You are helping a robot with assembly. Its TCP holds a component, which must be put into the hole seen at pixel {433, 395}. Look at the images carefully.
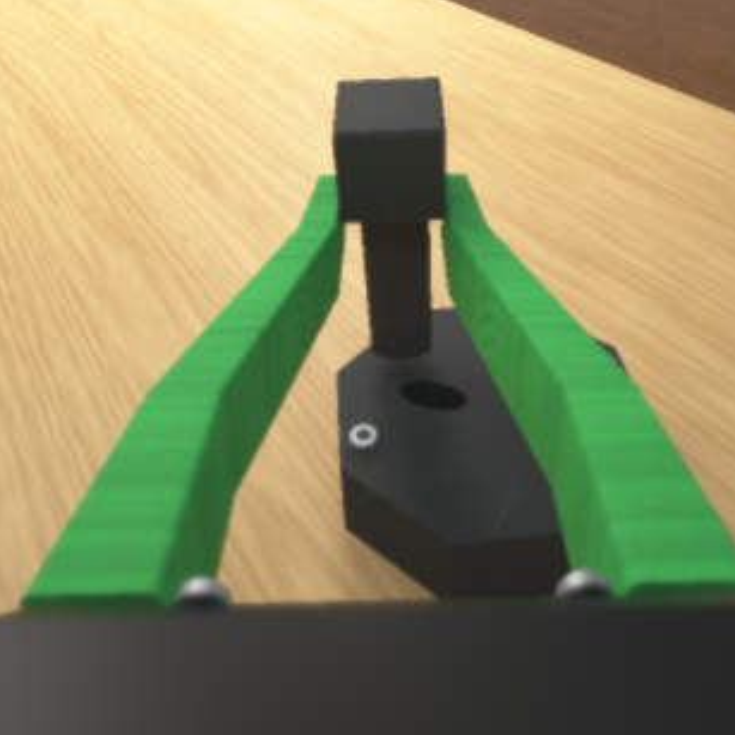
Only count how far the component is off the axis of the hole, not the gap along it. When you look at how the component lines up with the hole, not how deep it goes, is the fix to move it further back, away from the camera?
No
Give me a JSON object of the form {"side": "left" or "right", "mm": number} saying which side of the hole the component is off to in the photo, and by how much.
{"side": "left", "mm": 8}
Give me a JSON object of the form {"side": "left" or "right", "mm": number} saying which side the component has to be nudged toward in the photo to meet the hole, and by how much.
{"side": "right", "mm": 8}
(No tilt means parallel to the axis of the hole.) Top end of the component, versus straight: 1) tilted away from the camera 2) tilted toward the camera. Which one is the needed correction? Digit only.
1
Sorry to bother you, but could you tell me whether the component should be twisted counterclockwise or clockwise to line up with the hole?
Clockwise
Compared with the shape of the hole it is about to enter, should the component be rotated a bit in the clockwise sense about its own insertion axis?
Yes
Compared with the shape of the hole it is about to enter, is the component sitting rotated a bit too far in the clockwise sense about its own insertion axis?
No
